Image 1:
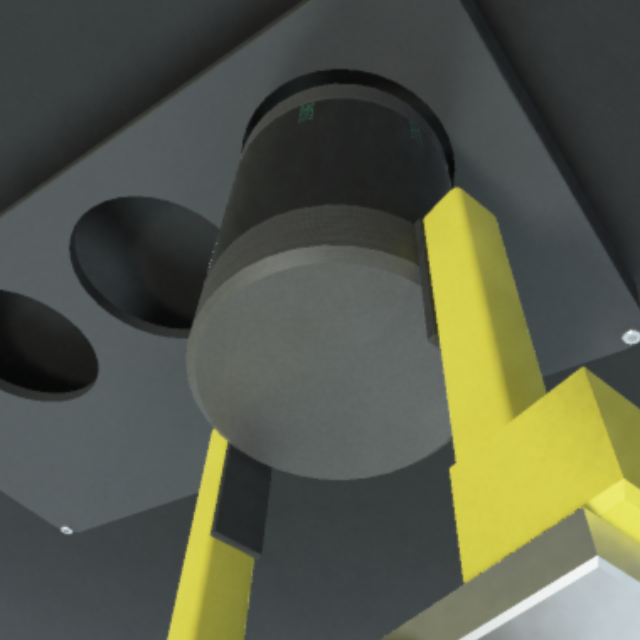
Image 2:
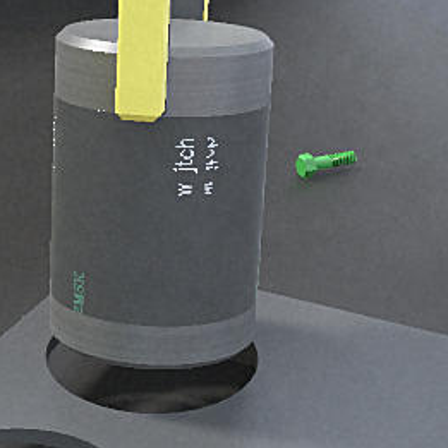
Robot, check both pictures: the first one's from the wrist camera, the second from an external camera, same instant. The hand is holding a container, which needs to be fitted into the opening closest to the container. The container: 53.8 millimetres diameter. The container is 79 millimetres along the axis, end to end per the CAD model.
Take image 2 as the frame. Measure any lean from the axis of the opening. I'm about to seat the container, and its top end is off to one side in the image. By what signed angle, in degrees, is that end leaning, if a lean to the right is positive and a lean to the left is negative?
2°
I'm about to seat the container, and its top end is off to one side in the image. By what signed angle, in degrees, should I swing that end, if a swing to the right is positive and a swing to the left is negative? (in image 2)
-2°
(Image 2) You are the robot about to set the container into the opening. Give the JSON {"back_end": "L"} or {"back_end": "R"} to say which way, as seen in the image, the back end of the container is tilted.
{"back_end": "R"}
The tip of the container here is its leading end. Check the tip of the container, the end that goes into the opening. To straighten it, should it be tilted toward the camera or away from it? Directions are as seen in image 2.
Away from it
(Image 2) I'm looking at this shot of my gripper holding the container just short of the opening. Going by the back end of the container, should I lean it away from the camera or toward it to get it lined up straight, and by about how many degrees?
Toward the camera, 10°
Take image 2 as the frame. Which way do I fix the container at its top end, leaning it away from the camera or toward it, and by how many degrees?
Toward the camera, 10°
